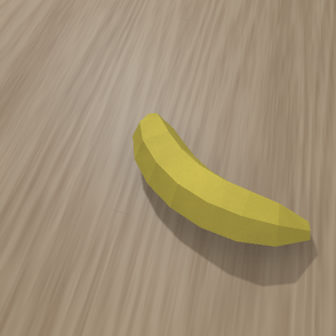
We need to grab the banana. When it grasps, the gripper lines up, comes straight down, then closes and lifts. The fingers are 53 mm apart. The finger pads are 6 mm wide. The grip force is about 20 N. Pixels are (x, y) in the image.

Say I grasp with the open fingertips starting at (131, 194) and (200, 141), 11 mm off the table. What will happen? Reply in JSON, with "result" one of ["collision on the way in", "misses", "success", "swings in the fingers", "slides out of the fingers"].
{"result": "success"}
